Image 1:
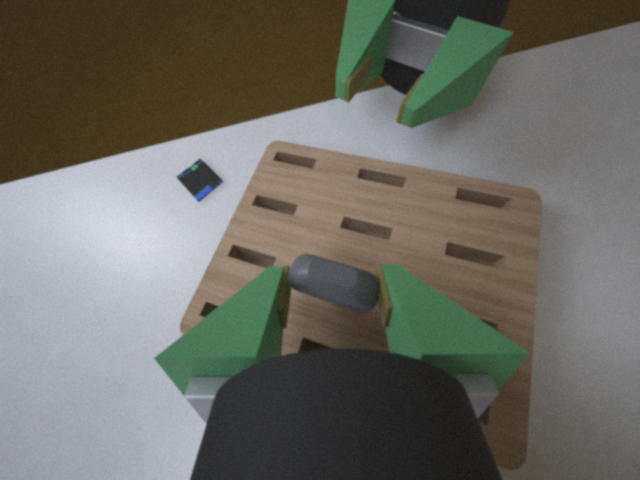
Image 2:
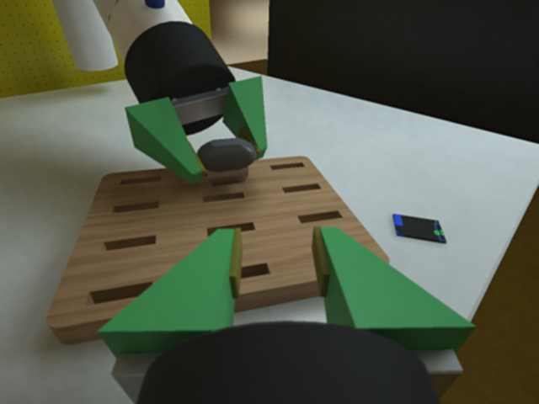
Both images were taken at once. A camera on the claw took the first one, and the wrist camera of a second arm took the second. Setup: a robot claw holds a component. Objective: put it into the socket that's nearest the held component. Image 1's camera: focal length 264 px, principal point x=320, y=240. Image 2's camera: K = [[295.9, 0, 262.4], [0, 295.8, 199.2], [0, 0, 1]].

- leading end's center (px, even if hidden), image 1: x=334, y=297
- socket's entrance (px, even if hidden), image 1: x=348, y=286
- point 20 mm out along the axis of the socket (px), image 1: x=347, y=277
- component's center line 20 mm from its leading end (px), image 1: x=333, y=284
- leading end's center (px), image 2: x=227, y=181
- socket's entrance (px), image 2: x=223, y=197
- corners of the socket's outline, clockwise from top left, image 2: x=202, y=196, x=242, y=191, x=244, y=197, x=203, y=202
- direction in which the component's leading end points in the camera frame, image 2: [-0.05, 0.74, 0.67]
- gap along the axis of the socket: 7.1 mm
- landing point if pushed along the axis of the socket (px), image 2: x=228, y=189
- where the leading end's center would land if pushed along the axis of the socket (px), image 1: x=335, y=299
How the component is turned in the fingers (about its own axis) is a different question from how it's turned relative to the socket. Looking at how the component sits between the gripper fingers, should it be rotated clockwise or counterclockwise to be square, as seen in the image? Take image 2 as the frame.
Counterclockwise
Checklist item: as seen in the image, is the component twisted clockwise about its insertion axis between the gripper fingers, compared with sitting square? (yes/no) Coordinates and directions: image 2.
Yes
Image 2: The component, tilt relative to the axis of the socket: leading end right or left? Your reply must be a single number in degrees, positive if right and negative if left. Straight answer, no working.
0
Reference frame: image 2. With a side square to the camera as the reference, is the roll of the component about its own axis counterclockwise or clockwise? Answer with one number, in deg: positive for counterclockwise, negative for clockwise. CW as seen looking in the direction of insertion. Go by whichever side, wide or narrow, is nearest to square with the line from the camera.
7
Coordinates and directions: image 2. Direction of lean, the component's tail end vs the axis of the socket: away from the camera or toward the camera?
toward
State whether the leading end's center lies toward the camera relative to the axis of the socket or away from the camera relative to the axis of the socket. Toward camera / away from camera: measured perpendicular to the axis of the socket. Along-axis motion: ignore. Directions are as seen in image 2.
away
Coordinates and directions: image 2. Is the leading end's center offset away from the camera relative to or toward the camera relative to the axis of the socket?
away
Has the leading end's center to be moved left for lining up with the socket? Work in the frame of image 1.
no
